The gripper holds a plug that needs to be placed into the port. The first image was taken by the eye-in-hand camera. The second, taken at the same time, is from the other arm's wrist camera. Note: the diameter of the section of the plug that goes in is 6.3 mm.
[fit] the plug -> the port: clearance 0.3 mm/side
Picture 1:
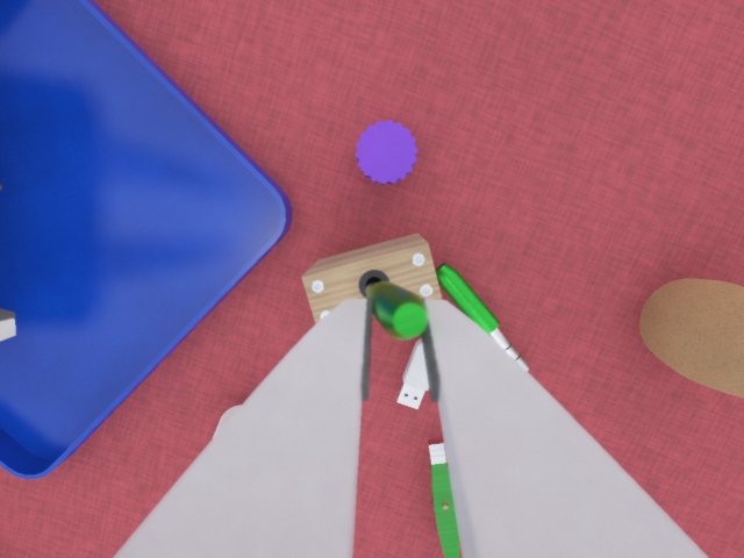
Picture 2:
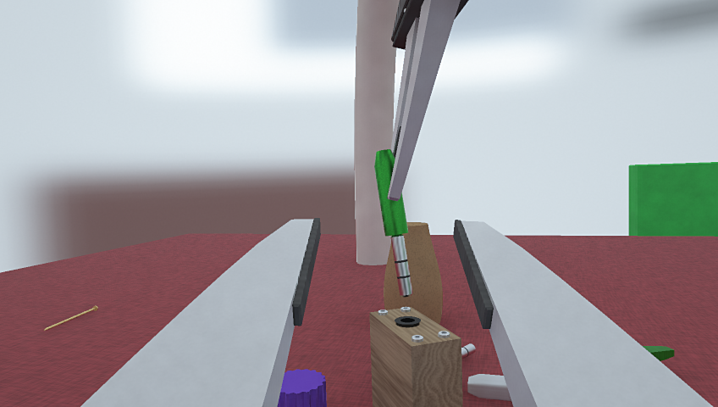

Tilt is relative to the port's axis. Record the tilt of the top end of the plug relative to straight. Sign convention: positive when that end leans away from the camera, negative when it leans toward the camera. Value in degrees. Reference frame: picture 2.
6°
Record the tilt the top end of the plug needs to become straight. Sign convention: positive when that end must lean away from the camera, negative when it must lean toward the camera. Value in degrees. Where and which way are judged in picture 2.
-6°
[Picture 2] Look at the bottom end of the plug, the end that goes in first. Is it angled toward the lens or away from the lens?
toward
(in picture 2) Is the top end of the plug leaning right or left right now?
Left
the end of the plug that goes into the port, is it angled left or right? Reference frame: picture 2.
right
